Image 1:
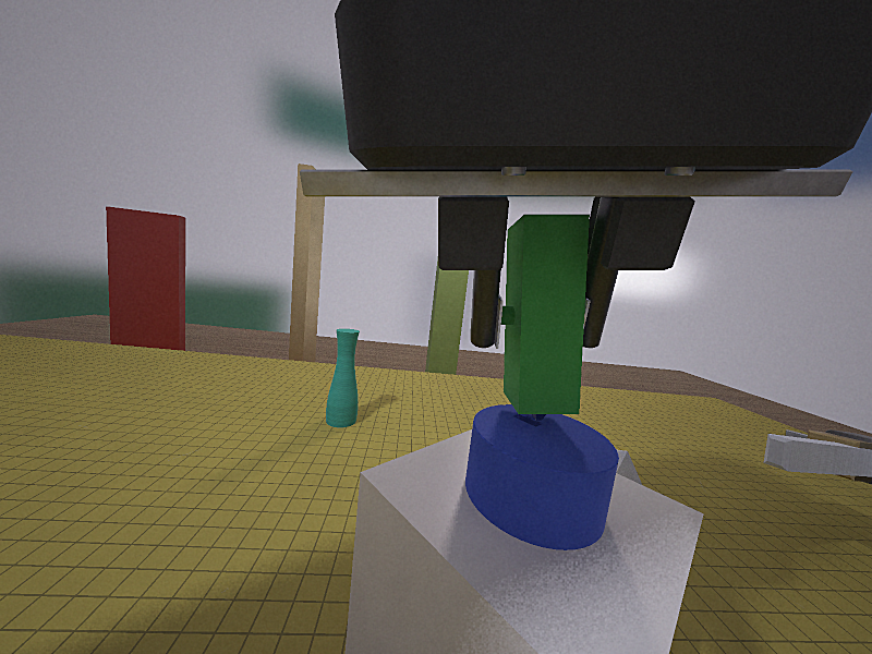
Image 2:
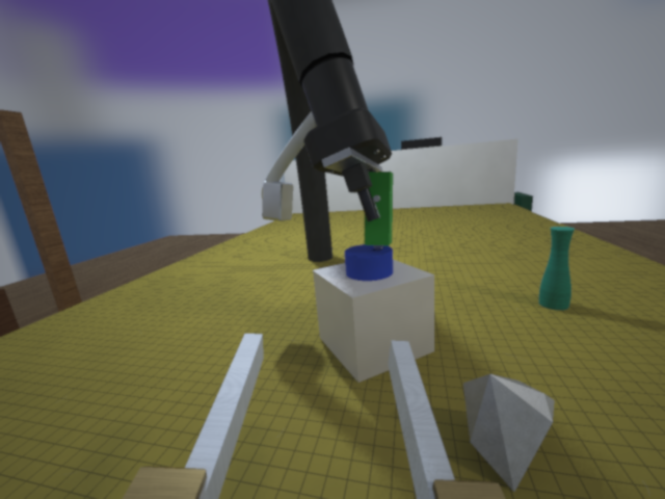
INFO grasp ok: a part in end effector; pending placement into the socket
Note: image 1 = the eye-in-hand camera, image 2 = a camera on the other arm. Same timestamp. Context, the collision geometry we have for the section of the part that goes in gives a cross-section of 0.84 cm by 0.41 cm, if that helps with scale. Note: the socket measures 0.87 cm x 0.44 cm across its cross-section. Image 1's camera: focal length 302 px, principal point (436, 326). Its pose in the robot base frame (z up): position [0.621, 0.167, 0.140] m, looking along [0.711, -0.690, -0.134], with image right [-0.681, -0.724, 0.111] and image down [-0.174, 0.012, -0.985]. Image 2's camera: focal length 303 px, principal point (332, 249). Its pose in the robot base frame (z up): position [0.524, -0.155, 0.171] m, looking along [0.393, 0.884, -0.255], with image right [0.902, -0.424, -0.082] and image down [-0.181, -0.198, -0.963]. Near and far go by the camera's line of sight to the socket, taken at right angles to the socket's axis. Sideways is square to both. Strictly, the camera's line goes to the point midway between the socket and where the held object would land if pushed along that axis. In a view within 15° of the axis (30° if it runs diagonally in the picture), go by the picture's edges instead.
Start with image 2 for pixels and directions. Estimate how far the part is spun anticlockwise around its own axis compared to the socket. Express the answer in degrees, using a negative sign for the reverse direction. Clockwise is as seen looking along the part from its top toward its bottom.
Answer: -44

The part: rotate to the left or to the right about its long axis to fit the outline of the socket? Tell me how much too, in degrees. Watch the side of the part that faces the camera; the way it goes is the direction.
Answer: Right, 44 degrees

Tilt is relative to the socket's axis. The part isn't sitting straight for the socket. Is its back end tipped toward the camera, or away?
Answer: Away

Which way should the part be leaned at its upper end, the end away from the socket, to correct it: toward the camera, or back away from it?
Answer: Toward the camera

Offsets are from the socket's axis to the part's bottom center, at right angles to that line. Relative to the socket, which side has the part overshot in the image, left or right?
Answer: Right

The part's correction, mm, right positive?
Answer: -0.9 mm

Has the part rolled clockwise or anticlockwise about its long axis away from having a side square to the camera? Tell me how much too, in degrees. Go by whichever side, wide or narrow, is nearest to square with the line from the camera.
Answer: Unclear from this view: probably between 29 degrees clockwise and 23 degrees anticlockwise. A closer look or another angle would help.

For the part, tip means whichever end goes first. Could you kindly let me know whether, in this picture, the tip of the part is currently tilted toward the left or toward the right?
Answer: The tip is tilted toward the left.

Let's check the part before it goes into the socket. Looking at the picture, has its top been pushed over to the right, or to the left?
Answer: Right

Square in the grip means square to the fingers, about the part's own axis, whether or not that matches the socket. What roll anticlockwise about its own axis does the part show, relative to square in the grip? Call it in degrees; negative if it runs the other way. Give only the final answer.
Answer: 0

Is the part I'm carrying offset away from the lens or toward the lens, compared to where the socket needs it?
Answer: It's offset toward the lens.

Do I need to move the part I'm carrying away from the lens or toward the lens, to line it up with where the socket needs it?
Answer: I need to move it away from the lens.
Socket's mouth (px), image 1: (527, 419)
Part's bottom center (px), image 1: (537, 418)
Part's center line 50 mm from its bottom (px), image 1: (542, 275)
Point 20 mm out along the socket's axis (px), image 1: (536, 364)
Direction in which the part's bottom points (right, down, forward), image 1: [0.00, 0.99, 0.10]
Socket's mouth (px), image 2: (377, 249)
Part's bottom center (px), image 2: (378, 250)
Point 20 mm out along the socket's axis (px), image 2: (376, 227)
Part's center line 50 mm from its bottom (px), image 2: (378, 193)
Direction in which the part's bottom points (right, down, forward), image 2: [0.02, 0.99, 0.16]
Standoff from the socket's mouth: 0.3 mm
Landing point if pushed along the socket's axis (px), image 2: (378, 250)
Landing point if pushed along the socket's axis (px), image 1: (536, 418)
